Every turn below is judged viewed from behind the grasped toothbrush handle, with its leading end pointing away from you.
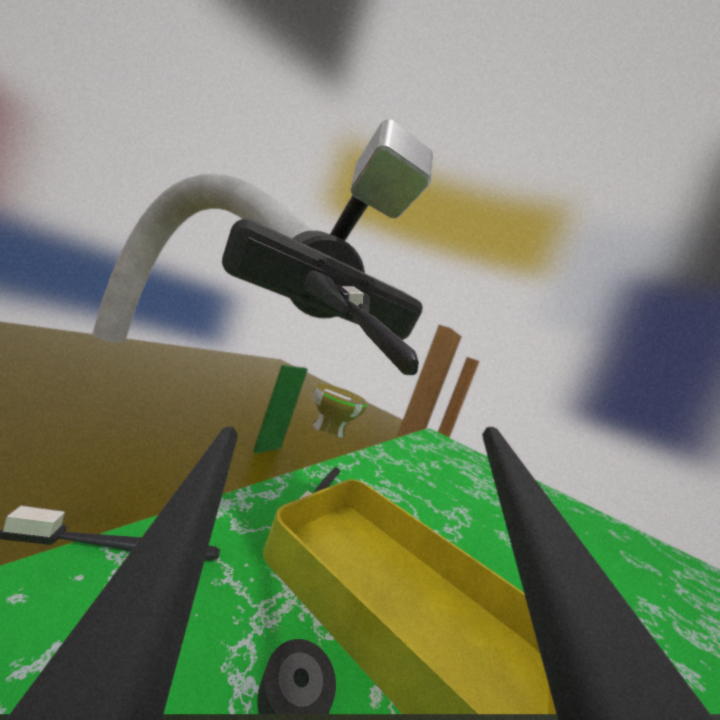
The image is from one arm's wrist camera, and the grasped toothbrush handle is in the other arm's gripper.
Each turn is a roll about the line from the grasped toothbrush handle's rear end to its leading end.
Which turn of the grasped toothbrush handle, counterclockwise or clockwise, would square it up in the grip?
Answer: Counterclockwise
